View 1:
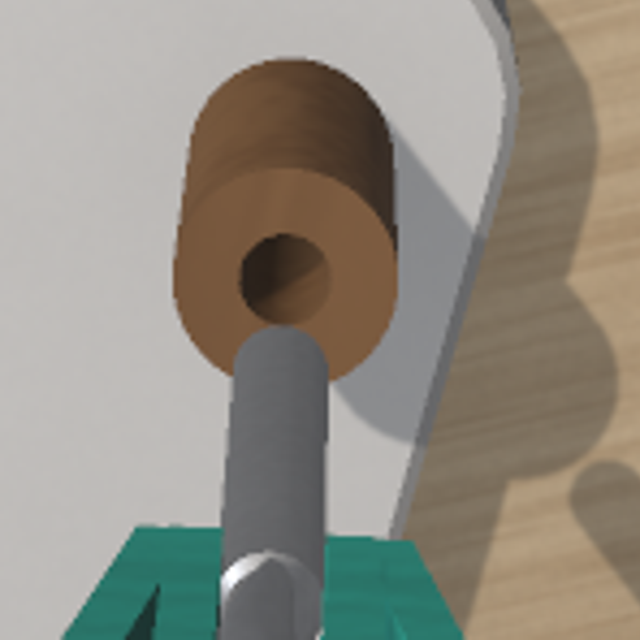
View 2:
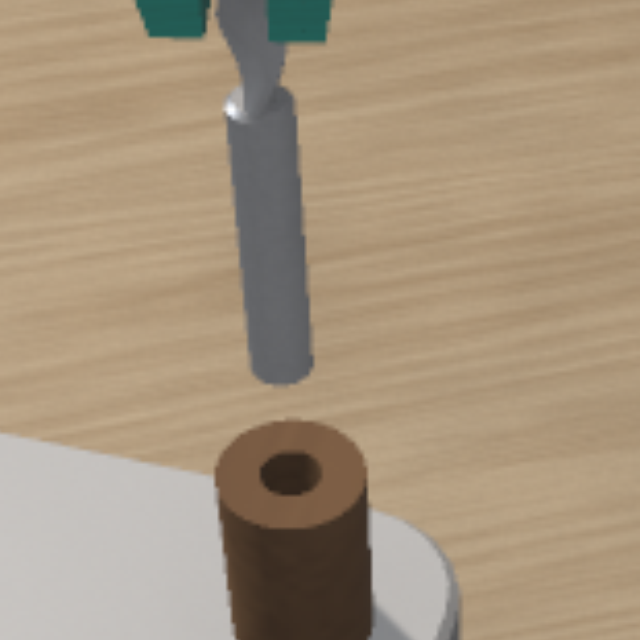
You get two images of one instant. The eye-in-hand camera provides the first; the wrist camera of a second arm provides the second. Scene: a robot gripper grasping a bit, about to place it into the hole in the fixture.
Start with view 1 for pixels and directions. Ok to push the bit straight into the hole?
Yes. It's lined up and straight, so guide it straight in.
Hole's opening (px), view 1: (285, 279)
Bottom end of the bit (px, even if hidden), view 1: (280, 368)
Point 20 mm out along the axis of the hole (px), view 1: (277, 439)
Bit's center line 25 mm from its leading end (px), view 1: (269, 605)
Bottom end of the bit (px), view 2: (282, 368)
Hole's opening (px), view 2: (290, 473)
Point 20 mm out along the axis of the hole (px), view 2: (275, 288)
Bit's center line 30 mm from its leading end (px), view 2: (254, 44)
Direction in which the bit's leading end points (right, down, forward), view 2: [-0.04, 0.60, 0.80]
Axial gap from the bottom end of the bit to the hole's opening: 11.7 mm
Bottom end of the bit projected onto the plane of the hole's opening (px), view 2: (290, 473)
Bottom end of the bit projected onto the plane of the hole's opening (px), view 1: (285, 279)

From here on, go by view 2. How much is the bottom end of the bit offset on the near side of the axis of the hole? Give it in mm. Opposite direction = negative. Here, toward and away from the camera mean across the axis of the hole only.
0.0
